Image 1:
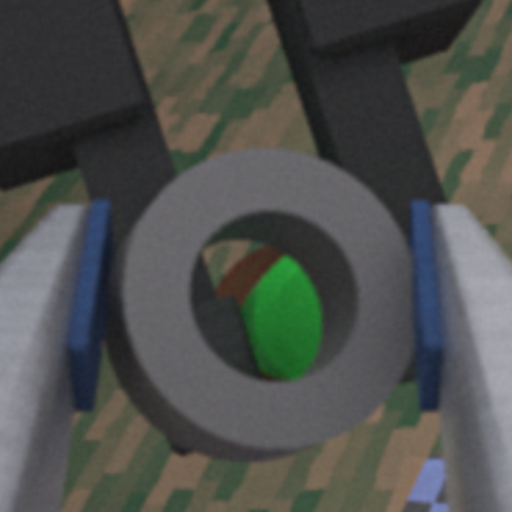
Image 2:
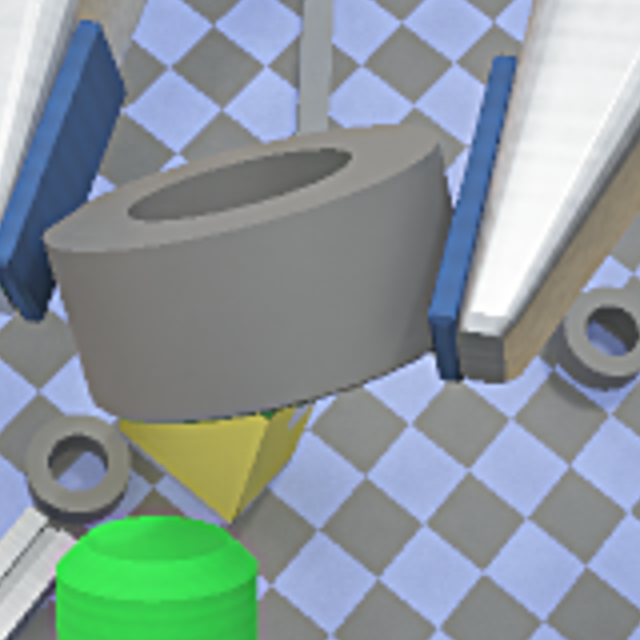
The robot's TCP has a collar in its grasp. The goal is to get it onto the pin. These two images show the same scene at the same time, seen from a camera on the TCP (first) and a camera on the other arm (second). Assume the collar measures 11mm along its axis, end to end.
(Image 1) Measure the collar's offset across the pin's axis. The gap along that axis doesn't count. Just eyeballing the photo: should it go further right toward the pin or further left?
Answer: It should go further right.

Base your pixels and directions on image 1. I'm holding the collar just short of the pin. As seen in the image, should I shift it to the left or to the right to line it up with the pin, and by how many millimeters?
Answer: To the right, 8.3 mm

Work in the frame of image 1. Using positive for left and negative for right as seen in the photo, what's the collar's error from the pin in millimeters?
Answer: +8.3 mm

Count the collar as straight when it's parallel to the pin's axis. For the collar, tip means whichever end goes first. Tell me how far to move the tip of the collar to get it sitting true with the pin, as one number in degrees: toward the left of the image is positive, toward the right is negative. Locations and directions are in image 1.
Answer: -12°

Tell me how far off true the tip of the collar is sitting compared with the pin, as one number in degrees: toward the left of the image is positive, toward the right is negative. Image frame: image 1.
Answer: 12°

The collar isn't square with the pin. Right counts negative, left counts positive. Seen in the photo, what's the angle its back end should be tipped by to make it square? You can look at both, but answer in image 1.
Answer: 12°

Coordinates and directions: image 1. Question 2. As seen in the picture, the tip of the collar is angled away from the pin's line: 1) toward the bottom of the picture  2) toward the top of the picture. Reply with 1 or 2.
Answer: 1

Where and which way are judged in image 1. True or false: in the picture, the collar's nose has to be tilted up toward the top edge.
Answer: True

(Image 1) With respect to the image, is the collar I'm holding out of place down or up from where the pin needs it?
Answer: down
